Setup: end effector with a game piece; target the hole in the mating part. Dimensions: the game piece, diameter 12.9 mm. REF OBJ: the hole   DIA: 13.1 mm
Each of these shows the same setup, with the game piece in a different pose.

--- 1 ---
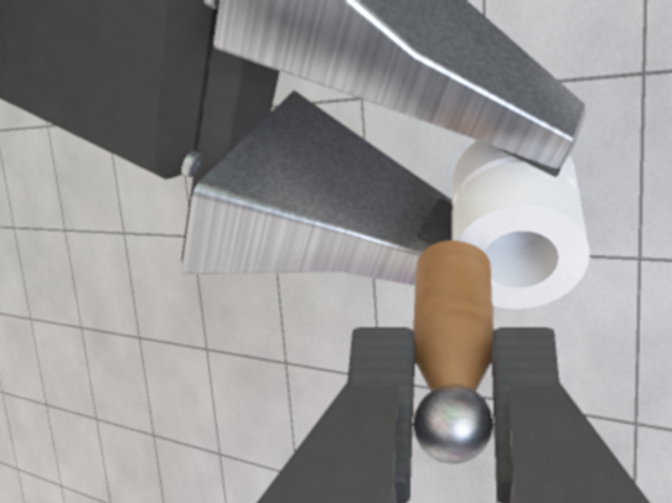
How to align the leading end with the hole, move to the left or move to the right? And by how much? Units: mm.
12 mm right
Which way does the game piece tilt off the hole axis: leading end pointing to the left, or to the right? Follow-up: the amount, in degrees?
0°
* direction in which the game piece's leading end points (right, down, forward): [0.00, -0.77, 0.64]

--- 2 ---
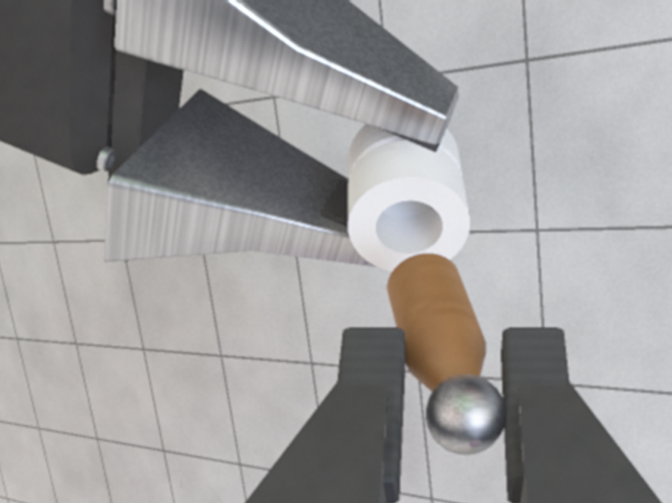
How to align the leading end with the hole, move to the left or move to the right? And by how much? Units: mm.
2 mm left
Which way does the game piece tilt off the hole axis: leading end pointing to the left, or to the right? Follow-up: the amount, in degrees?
8° left
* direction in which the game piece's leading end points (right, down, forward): [-0.22, -0.64, 0.73]

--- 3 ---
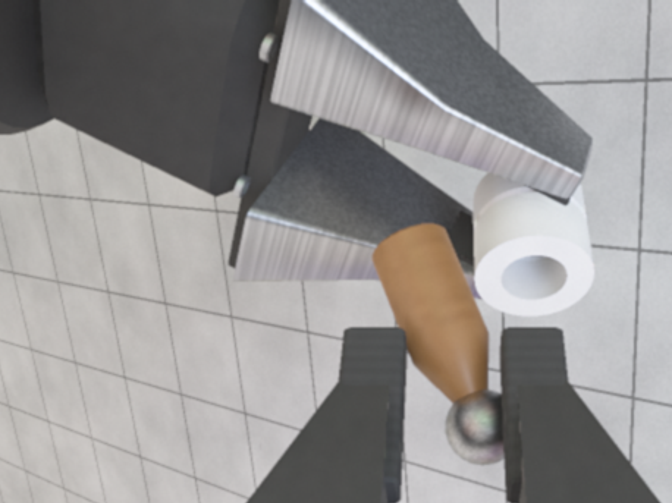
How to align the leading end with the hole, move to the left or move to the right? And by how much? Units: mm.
22 mm right
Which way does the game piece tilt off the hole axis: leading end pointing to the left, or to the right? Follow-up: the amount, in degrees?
21° left
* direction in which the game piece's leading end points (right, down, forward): [-0.37, -0.90, 0.25]

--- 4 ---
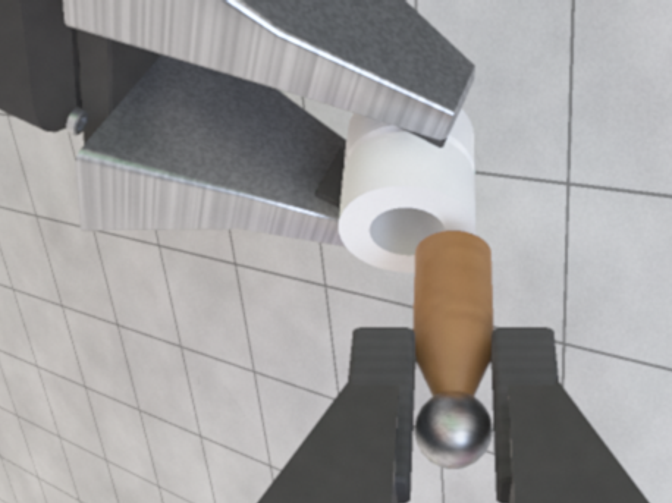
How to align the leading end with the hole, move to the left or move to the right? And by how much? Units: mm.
8 mm left
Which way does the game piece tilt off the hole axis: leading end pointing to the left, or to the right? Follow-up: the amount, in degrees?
0°
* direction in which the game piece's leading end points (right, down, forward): [0.00, -0.87, 0.49]

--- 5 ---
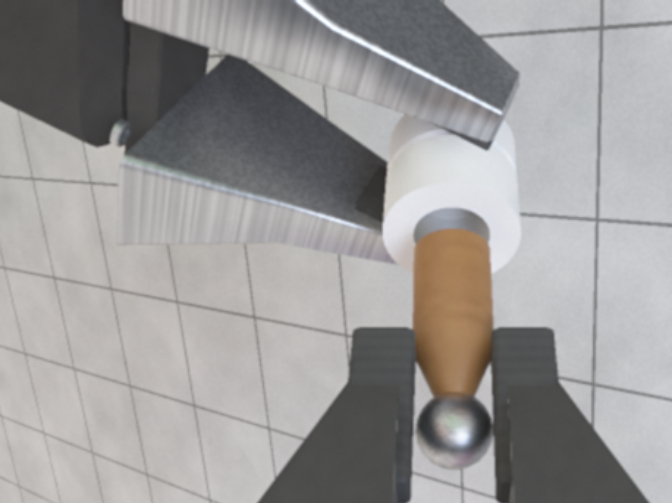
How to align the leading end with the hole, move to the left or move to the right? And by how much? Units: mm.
0 mm
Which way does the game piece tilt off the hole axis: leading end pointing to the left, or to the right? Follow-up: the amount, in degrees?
1° left
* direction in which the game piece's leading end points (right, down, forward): [-0.01, -0.89, 0.46]

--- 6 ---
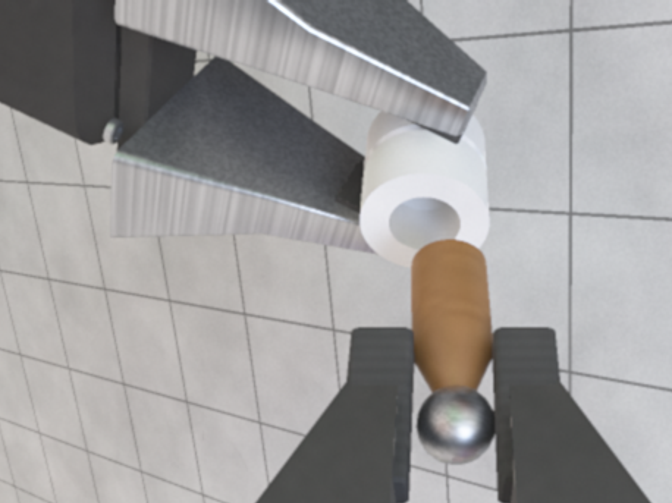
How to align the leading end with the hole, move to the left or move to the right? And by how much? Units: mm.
4 mm left
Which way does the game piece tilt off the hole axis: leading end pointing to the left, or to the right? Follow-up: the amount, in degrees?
1° left
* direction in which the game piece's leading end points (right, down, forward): [-0.04, -0.79, 0.62]

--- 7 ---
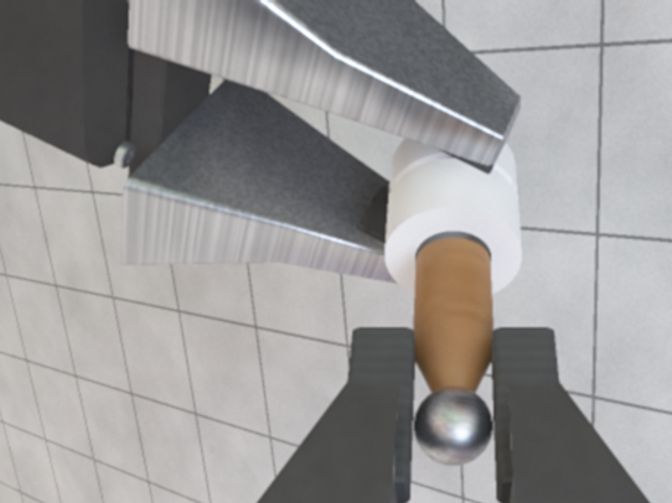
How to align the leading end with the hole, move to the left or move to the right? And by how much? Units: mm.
0 mm
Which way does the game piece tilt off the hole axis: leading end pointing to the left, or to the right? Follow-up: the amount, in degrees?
0°
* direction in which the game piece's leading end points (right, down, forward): [0.00, -0.80, 0.60]
